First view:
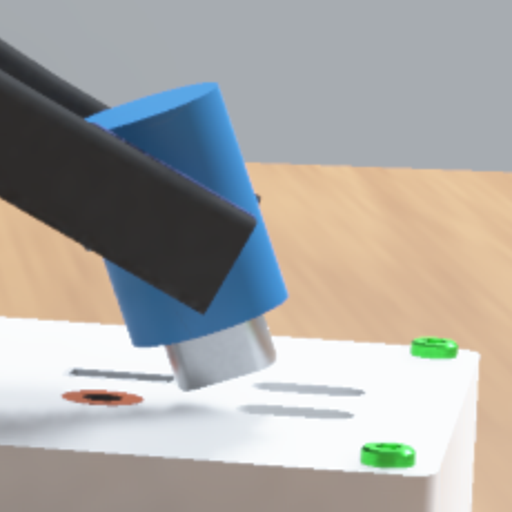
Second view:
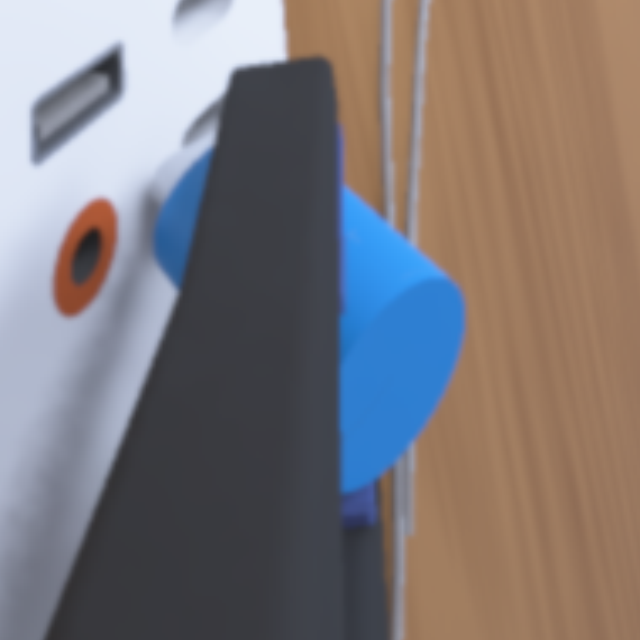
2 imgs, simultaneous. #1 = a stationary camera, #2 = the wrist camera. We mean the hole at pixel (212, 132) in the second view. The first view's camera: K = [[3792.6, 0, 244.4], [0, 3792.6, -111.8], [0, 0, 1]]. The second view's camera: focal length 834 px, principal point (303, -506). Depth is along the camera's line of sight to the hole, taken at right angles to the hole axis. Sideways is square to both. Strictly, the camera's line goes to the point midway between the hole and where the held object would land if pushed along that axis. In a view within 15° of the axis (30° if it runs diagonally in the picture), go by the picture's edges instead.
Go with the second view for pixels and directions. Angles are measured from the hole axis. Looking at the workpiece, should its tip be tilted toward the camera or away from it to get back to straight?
toward
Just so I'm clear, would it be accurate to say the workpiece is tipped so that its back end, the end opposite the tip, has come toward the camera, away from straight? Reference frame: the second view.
Yes
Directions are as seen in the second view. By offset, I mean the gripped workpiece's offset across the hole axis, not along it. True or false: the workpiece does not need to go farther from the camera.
False
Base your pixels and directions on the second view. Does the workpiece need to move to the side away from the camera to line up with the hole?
Yes
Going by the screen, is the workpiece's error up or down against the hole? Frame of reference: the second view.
The error is down on the screen.
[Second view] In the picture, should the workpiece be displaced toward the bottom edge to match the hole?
No
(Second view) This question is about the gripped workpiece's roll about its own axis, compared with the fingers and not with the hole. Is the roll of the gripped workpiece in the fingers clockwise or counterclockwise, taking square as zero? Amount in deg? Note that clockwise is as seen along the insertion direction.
7° clockwise
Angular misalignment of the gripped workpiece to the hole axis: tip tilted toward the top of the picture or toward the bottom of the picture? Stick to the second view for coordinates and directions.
Up
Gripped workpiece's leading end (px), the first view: (228, 375)
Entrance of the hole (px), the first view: (295, 411)
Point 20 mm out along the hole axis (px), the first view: (304, 235)
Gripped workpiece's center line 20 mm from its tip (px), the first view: (173, 210)
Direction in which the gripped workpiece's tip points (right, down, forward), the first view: [0.31, 0.94, 0.12]
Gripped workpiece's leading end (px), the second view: (194, 163)
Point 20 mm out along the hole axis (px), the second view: (354, 173)
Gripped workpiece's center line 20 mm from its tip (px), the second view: (305, 281)
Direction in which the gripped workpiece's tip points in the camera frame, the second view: [-0.64, 0.04, 0.77]
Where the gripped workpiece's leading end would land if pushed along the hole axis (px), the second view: (171, 156)
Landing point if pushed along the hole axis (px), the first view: (227, 404)
